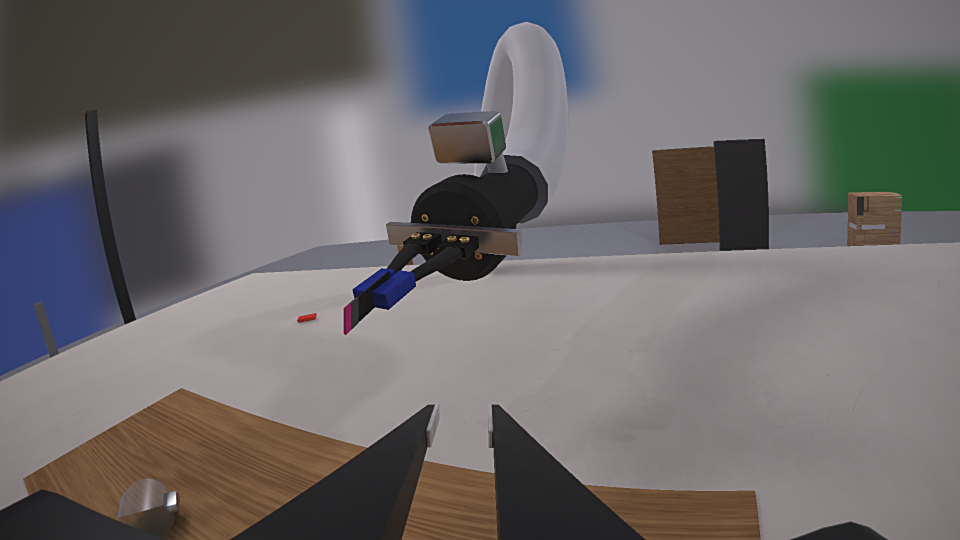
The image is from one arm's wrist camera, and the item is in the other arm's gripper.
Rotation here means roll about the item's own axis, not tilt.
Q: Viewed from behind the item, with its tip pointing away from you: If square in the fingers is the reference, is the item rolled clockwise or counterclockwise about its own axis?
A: counterclockwise

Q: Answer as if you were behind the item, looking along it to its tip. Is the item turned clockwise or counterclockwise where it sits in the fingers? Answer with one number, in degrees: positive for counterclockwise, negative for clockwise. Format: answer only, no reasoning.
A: 15.8
